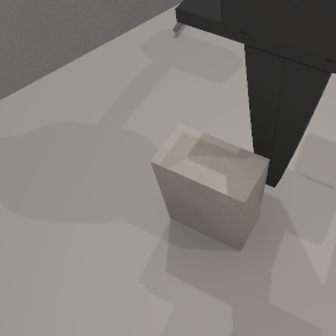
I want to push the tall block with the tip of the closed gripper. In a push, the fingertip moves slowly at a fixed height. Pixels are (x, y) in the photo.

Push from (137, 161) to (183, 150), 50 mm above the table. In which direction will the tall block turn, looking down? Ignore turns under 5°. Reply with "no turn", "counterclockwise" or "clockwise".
clockwise
